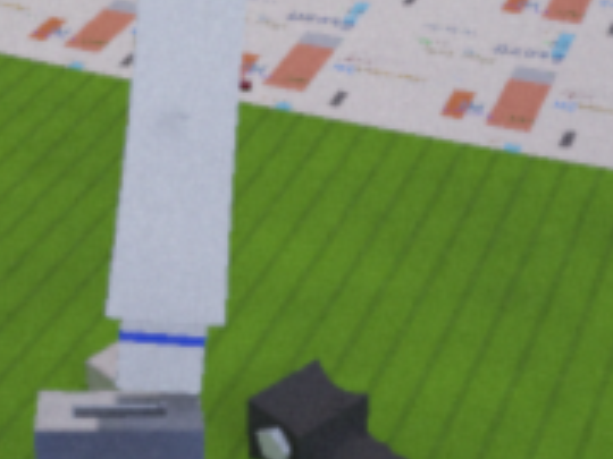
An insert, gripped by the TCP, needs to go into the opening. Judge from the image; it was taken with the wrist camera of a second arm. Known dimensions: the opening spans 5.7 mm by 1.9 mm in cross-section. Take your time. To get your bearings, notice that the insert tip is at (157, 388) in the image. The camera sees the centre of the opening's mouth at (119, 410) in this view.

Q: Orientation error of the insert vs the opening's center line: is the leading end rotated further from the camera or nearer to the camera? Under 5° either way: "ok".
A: nearer

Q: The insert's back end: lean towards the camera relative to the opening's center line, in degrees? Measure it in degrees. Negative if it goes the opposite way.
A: -10

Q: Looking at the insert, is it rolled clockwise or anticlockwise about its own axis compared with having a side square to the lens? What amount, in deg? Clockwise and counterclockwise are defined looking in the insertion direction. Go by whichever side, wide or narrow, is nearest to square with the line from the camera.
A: anticlockwise, 4°

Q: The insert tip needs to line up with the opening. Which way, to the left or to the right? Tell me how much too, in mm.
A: left, 2 mm

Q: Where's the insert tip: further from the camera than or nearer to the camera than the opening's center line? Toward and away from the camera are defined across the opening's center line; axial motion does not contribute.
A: further

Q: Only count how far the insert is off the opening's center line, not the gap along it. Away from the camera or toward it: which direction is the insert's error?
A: Away from the camera.

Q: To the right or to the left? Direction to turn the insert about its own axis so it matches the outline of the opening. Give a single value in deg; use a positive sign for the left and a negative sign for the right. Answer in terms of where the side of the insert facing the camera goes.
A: 1

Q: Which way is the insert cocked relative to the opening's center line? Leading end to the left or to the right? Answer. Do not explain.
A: left

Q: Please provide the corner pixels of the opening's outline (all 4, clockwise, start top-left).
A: (74, 405), (164, 404), (165, 415), (73, 416)

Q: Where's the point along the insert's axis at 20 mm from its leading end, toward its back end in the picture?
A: (184, 85)

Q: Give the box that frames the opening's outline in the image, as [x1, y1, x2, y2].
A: [73, 404, 165, 416]

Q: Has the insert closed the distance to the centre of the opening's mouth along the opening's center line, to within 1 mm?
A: yes

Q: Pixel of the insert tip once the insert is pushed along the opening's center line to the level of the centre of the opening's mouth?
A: (157, 396)
